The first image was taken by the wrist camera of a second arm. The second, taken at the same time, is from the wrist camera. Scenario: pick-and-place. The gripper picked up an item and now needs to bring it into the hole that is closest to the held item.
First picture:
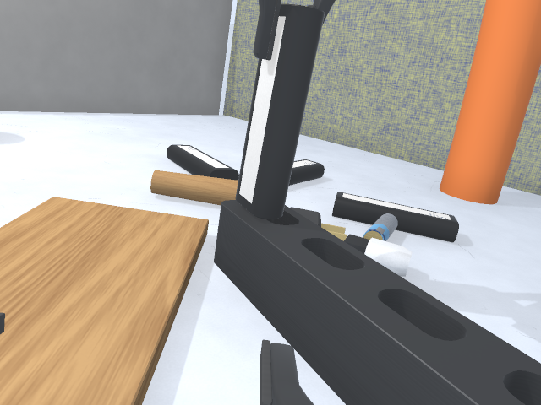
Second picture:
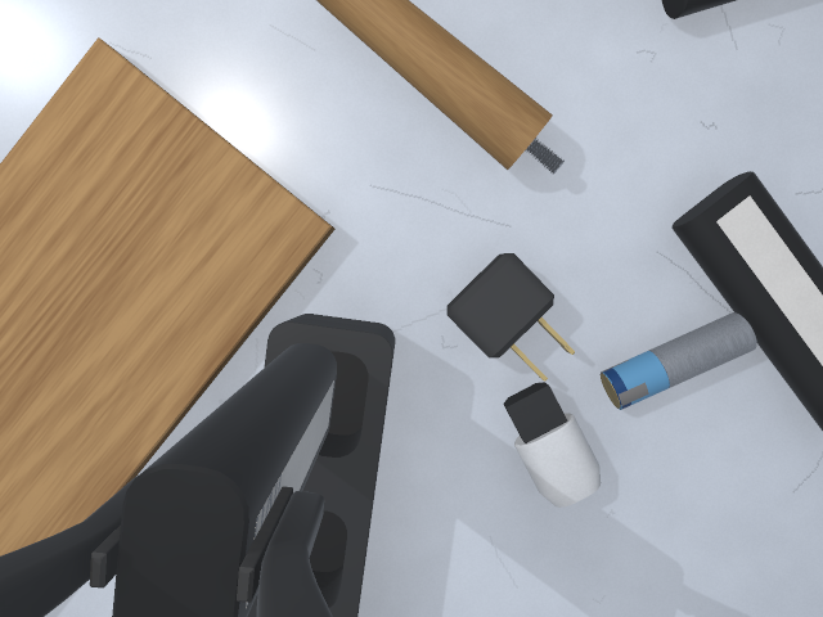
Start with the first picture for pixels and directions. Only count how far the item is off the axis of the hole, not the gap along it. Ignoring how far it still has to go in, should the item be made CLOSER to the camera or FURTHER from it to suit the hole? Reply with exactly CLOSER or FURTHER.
FURTHER
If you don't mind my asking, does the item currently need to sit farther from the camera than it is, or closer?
farther
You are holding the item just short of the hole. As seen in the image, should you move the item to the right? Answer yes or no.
Yes
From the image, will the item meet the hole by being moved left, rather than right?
No
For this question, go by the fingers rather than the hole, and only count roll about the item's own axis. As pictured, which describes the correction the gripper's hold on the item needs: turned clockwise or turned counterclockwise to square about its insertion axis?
It needs to be turned counterclockwise.
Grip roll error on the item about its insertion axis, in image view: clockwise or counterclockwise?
clockwise
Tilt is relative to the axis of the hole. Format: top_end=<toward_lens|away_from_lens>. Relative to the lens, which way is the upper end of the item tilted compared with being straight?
top_end=toward_lens
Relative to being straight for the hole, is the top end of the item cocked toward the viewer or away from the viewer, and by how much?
Toward the viewer, 2°
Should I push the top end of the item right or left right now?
Left
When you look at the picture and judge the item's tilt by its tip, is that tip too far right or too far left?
The tip is too far left.
